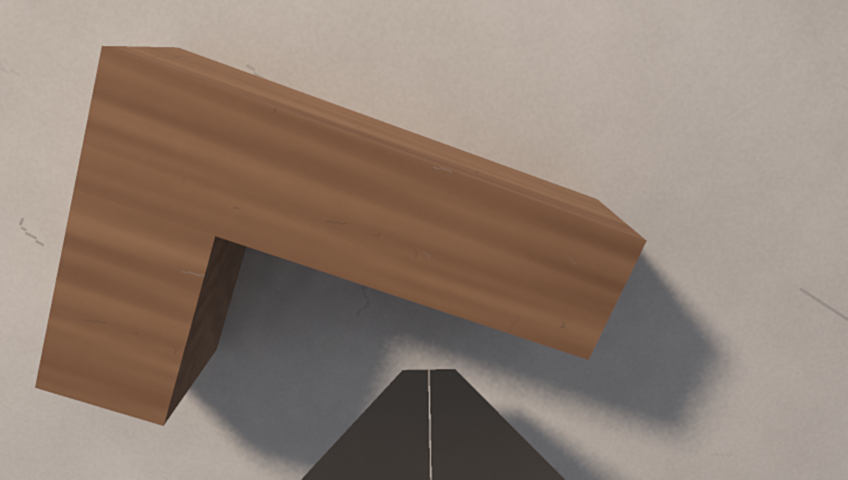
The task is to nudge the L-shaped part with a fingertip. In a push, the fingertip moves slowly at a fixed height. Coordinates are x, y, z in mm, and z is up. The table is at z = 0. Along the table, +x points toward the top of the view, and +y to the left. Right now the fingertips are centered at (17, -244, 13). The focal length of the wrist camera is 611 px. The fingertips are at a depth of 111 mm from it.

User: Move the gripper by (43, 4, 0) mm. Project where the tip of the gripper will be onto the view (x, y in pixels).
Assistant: (407, 154)

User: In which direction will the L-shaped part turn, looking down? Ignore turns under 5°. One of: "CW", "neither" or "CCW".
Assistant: CCW
